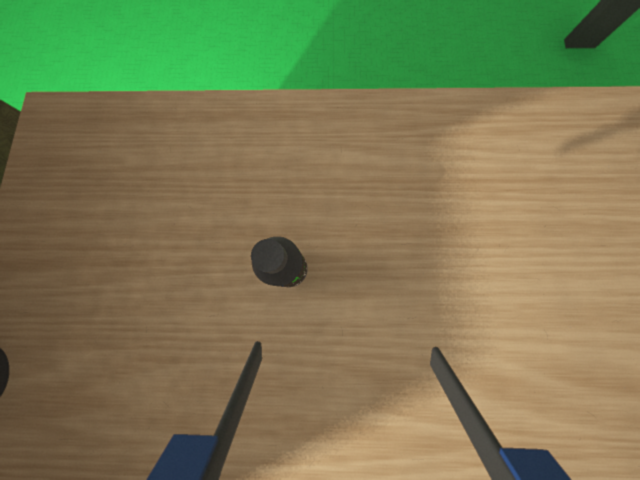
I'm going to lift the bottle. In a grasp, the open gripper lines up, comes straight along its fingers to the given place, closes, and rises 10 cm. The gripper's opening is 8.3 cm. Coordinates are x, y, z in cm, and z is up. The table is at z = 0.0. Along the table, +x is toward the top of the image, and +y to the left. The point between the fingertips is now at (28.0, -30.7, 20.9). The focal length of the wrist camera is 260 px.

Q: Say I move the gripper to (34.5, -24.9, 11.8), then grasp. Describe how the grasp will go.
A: It's held firmly, and lifts cleanly.

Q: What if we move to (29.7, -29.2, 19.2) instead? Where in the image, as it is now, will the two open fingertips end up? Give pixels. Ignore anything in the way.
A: (244, 312) and (389, 316)

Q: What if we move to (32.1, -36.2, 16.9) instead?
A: (360, 272) and (485, 275)

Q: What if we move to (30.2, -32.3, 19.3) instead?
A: (297, 303) and (443, 307)

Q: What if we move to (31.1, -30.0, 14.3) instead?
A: (276, 287) and (384, 290)

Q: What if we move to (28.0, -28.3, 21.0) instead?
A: (212, 350) and (380, 356)

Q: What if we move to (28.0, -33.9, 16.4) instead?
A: (326, 335) and (452, 339)

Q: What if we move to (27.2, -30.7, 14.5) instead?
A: (282, 342) and (396, 346)

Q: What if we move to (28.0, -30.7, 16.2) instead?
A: (278, 335) and (403, 338)
